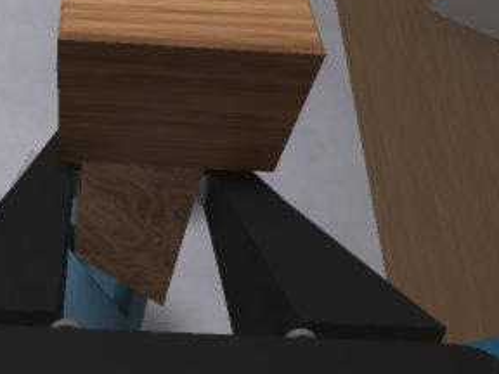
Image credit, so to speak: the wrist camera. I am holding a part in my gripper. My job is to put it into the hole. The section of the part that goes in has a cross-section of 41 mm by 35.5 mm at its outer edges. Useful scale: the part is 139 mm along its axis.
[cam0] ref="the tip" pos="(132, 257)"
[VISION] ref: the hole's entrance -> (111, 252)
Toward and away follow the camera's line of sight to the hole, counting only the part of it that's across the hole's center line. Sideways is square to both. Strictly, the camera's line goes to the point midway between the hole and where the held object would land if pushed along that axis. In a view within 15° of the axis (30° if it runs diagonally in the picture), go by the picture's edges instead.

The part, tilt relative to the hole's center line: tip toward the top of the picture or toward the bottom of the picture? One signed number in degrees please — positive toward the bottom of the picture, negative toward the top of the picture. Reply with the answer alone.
+17
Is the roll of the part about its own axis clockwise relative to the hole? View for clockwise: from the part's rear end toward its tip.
no
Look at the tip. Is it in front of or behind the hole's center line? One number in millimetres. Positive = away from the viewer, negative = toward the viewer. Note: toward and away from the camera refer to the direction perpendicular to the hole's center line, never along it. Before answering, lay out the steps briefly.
Tip at (132, 257), hole at (111, 252)
Gap along the axis ≈ 21.9 mm
Pushed straight in, it lands at (112, 276)
Its miss has a component of 15.8 px toward the viewer
Scale that way ≈ 1.98 px/mm
Offset = 15.8 / 1.98 = 8.0 mm
Answer: -8.0
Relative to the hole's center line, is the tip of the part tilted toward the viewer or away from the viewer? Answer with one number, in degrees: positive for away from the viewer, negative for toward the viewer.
+8
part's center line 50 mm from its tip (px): (145, 186)
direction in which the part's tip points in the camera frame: [-0.06, 0.64, 0.76]
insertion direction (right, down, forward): [-0.37, 0.52, 0.77]
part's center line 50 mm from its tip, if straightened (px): (190, 204)
